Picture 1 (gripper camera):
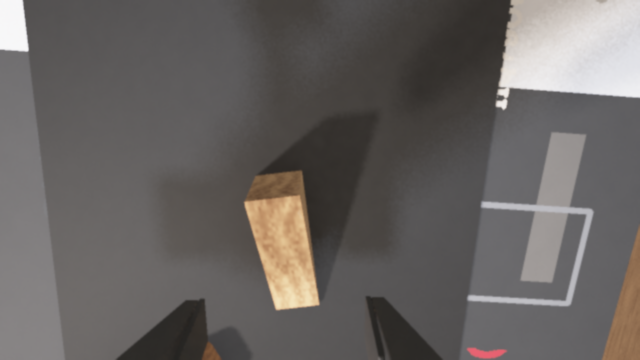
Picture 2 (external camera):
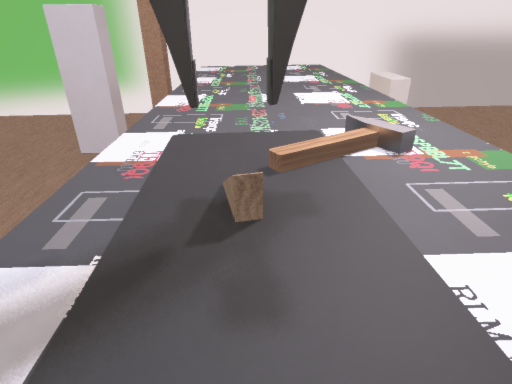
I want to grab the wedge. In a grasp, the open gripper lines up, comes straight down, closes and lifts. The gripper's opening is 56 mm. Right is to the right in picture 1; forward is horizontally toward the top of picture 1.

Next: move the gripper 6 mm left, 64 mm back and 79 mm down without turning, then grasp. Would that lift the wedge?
No.
